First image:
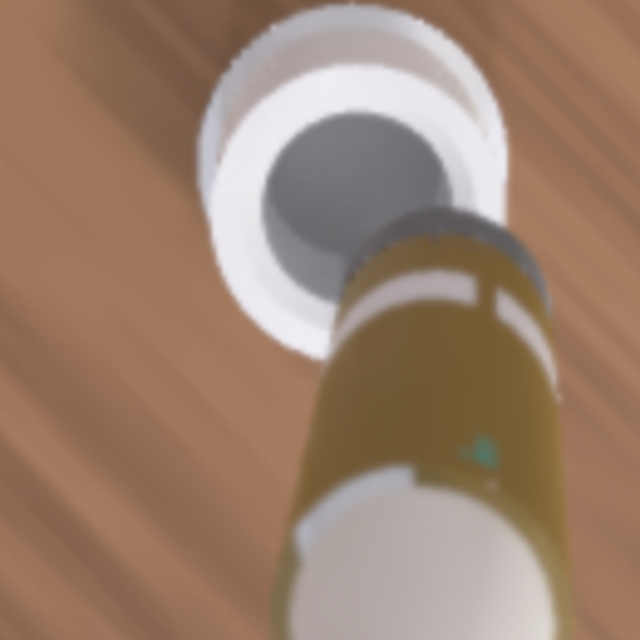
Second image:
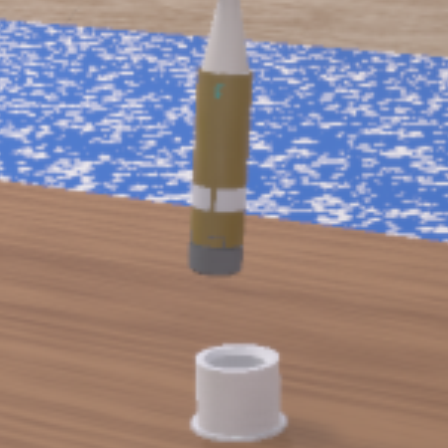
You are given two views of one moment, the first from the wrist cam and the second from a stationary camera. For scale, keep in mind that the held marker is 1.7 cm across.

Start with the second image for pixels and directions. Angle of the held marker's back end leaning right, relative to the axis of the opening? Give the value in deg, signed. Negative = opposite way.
5
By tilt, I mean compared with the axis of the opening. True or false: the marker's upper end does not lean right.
false
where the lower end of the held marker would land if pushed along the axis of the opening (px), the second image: [217, 358]
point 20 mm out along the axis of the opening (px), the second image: [235, 297]
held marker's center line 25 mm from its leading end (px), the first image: [437, 410]
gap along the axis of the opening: 29.3 mm
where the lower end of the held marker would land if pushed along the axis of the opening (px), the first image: [426, 222]
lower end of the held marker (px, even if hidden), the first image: [445, 311]
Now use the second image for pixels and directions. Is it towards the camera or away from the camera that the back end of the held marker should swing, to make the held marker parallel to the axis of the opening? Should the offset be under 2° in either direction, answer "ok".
ok
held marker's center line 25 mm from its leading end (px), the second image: [219, 191]
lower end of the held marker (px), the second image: [215, 270]
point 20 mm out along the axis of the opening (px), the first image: [364, 271]
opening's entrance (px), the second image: [237, 357]
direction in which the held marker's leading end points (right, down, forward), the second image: [-0.07, 0.94, 0.33]
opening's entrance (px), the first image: [358, 213]
